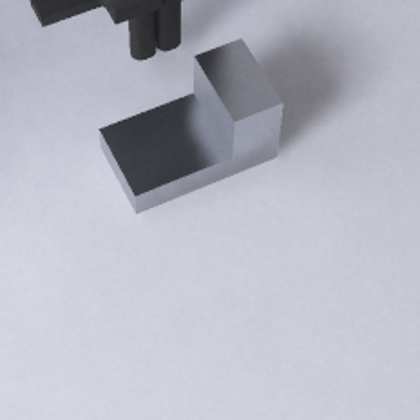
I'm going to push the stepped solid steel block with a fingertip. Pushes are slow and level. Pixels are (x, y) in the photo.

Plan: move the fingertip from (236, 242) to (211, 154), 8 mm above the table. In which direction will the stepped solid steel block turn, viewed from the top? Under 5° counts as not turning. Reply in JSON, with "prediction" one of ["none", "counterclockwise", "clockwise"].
{"prediction": "none"}
